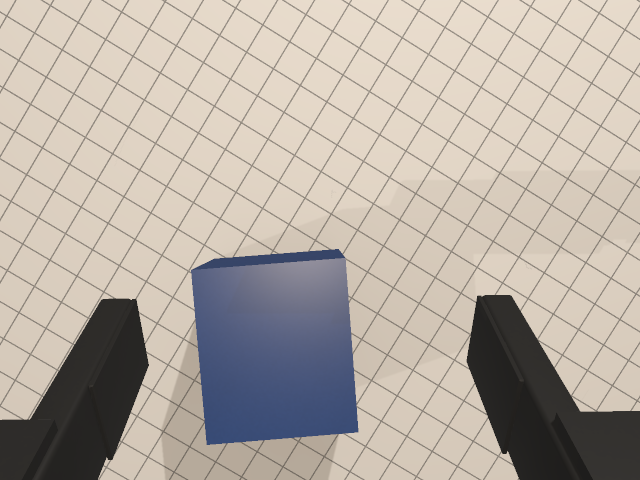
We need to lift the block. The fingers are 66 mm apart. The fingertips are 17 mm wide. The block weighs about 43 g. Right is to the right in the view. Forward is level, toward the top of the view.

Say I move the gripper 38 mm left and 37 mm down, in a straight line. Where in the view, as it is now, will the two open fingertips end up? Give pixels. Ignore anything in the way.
[41, 302] and [288, 299]

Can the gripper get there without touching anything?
No.

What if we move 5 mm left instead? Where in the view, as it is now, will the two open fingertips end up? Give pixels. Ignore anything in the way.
[117, 333] and [445, 329]

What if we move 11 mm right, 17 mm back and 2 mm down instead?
[203, 413] and [521, 409]

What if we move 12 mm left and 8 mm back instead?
[83, 373] and [412, 369]

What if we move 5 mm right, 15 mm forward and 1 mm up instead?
[167, 257] and [501, 255]

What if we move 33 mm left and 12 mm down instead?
[7, 321] and [307, 318]

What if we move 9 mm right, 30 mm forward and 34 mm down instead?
[214, 190] and [466, 188]
